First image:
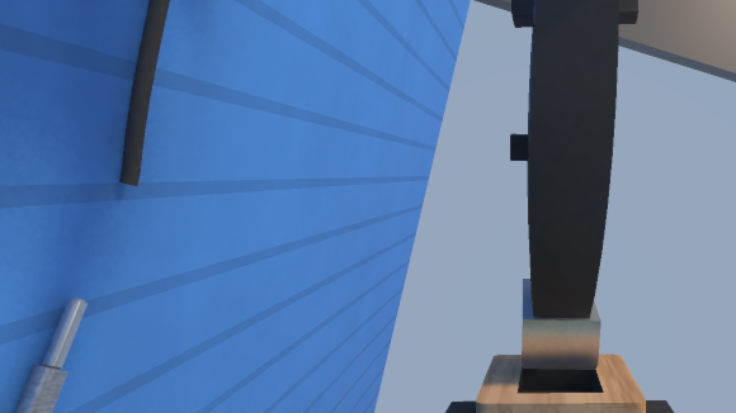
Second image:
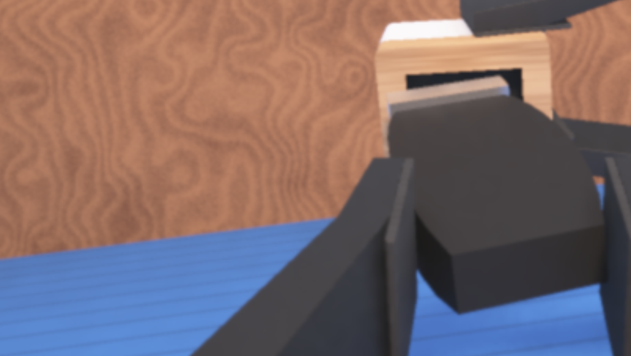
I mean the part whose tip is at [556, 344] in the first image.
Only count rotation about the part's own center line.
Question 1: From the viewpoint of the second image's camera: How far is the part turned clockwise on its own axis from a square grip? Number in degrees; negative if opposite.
-6
